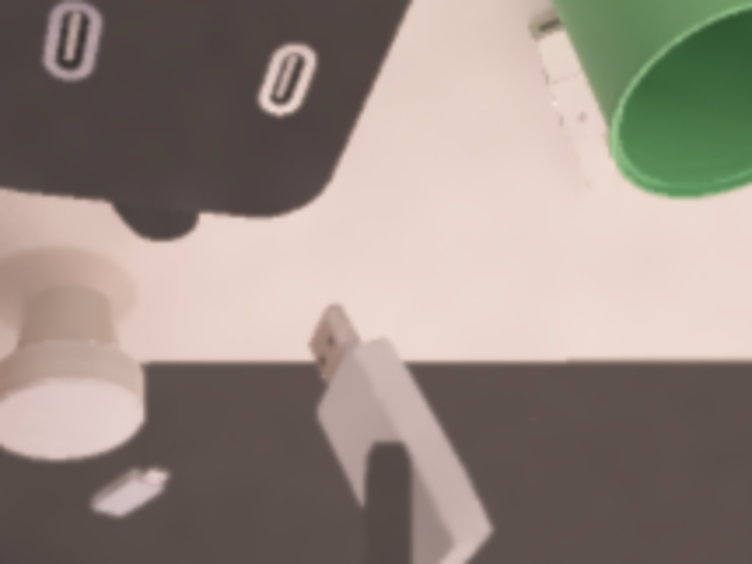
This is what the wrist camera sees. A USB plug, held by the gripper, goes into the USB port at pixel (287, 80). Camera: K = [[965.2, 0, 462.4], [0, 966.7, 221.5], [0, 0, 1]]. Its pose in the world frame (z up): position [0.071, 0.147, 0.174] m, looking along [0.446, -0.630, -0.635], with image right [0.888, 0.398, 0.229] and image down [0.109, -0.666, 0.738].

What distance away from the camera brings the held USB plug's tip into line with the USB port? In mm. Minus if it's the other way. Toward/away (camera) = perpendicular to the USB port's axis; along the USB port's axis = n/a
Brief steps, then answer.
Tip at (324, 324), USB port at (287, 80)
Gap along the axis ≈ 29.9 mm
Pushed straight in, it lands at (293, 142)
Its miss has a component of 62.5 px further from the camera
Scale that way ≈ 5.86 px/mm
Offset = 62.5 / 5.86 = 10.7 mm
Answer: -10.7
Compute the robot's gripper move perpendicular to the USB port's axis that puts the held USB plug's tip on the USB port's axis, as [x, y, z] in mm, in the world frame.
[-3.7, 10.0, 0.0]
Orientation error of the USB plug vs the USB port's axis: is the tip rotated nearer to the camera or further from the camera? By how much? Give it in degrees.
nearer, 8°
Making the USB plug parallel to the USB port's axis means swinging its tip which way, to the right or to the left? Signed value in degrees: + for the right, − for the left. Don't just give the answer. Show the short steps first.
Tip at (324, 324)
20 mm back along its center line: (405, 478)
If it were straight, that would be at (351, 486)
The difference has a component of 54.8 px to the right
At about 9.95 px/mm, that's 54.8 / 9.95 = 5.5 mm
Its rear end leans asin(5.5 / 20) = 16° that way, so its tip points to the left
Answer: 16
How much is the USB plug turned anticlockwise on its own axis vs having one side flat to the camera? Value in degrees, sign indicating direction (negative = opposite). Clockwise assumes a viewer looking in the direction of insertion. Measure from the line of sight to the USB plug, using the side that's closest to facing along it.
-30
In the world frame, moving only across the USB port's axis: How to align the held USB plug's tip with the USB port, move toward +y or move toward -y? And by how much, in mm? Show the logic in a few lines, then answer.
Move to the right ≈ 0.6 mm, along [0.92, 0.40, 0.00]
Move further from the camera ≈ -10.7 mm, along [0.40, -0.92, 0.00]
y: 0.6 × 0.4 + -10.7 × -0.92 = 10.1 mm
Answer: +y, 10.1 mm
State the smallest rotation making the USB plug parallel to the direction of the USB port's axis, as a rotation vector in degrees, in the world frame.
[-1, -18, 0]
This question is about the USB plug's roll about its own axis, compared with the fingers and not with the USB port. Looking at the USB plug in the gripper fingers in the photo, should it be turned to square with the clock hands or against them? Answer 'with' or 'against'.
against
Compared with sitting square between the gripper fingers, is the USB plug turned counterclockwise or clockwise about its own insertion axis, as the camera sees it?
Clockwise
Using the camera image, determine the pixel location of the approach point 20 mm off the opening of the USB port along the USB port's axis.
(307, 196)
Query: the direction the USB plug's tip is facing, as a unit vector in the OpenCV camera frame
[-0.48, -0.74, 0.46]
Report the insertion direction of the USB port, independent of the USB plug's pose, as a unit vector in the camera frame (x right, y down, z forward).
[-0.23, -0.74, 0.64]
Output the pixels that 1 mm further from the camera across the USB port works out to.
6.3
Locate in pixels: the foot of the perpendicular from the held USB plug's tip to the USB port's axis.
(319, 264)
